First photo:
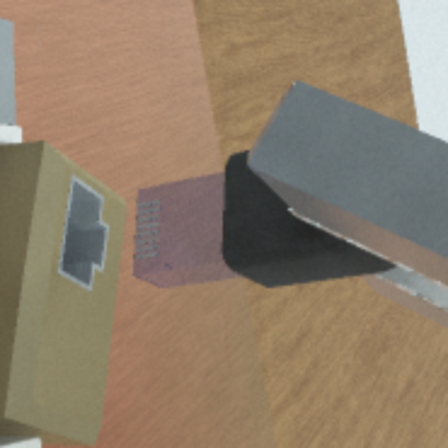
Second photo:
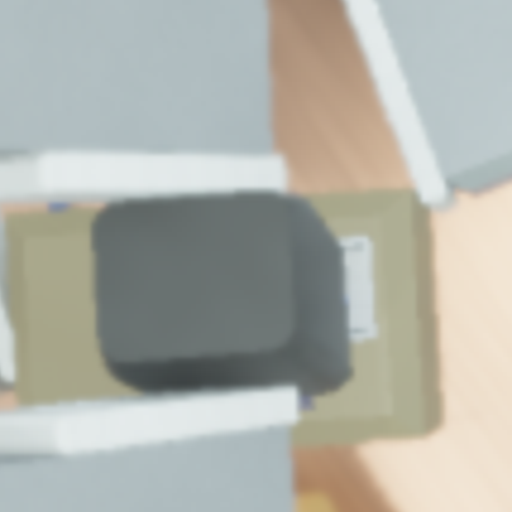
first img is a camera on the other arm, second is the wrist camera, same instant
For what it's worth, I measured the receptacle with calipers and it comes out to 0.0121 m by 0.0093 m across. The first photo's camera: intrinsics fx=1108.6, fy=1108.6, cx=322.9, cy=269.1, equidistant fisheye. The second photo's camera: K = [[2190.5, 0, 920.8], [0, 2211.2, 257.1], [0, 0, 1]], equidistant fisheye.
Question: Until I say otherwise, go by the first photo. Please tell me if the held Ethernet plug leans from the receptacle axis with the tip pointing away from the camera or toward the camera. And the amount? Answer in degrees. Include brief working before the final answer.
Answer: If it were straight, the held Ethernet plug would be seen about 62° from end-on
It's seen about 55° from end-on
Its tail end leans 62 - 55 = 7° toward the camera, so its tip points away from the camera
So: away, 7 deg
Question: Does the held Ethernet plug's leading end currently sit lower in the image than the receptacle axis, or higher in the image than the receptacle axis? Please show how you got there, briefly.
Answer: Tip at [149, 239], receptacle at [81, 233]
Gap along the axis ≈ 8.0 mm
Pushed straight in, it lands at [96, 242]
Its miss has a component of 9.9 px down in the image
Scale that way ≈ 7.62 px/mm
Offset = 9.9 / 7.62 = 1.3 mm
So: lower
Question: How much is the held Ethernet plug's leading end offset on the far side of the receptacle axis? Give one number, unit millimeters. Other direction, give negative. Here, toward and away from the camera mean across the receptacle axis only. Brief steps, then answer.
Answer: Tip at [149, 239], receptacle at [81, 233]
Gap along the axis ≈ 8.0 mm
Pushed straight in, it lands at [96, 242]
Its miss has a component of 14.4 px away from the camera
Scale that way ≈ 3.97 px/mm
Offset = 14.4 / 3.97 = 3.6 mm
So: 3.6
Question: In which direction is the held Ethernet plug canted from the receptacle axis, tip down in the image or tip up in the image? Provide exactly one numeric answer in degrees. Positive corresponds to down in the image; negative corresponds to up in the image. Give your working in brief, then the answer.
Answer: Tip at [149, 239]
20 mm back along its center line: [283, 215]
If it were straight, that would be at [293, 231]
The difference has a component of 15.9 px up in the image
At about 8.24 px/mm, that's 15.9 / 8.24 = 1.9 mm
Its tail end leans asin(1.9 / 20) = 5° that way, so its tip points down in the image
So: 5
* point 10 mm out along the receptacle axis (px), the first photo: [148, 229]
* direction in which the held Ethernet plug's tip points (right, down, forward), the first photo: [-0.89, 0.13, 0.45]
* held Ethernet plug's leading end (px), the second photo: [279, 342]
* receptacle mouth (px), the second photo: [293, 292]
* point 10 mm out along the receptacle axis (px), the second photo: [270, 293]
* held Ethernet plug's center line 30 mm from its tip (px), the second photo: [211, 290]
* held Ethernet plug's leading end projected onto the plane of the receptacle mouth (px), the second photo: [297, 339]
